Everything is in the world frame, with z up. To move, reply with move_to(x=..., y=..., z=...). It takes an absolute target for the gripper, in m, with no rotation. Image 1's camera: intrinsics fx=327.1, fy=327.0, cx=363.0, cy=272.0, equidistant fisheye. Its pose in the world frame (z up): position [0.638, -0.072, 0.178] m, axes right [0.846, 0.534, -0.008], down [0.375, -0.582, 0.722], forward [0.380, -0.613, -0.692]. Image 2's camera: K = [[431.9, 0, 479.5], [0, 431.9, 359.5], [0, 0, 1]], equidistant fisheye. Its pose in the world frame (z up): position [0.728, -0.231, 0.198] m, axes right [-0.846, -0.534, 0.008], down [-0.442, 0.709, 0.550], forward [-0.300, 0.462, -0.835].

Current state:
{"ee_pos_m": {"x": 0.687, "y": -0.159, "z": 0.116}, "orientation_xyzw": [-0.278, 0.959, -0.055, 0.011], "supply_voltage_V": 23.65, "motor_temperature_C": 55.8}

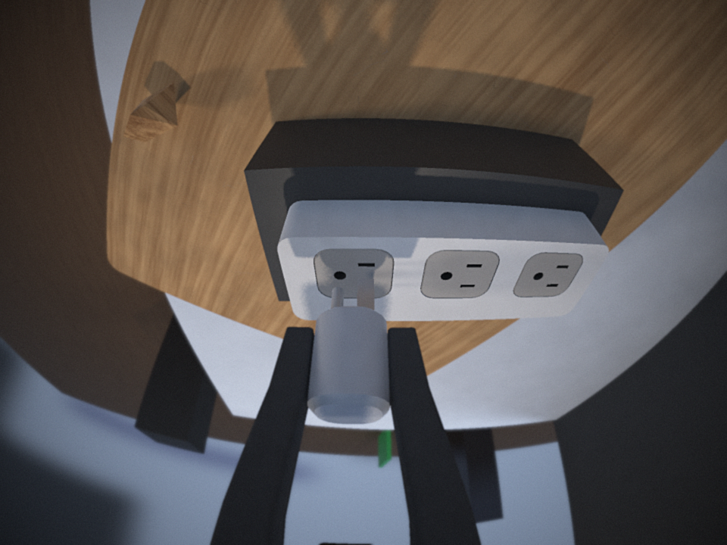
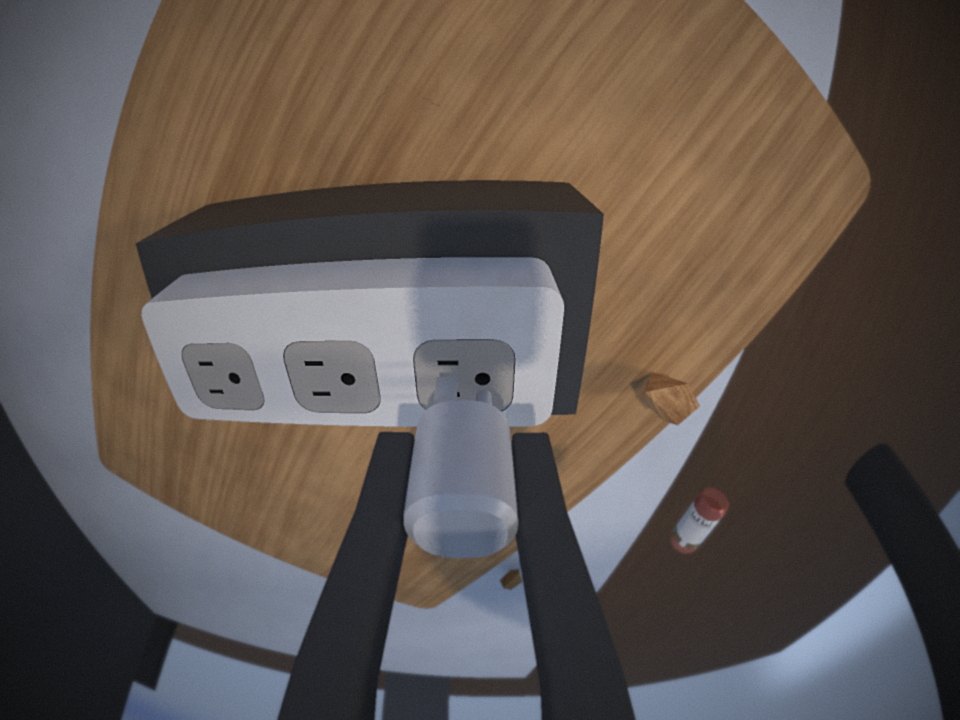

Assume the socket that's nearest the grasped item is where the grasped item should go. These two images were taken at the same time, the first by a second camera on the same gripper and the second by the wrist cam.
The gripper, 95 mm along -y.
move_to(x=0.687, y=-0.254, z=0.116)
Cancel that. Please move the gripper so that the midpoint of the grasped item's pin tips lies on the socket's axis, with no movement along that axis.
move_to(x=0.687, y=-0.159, z=0.116)
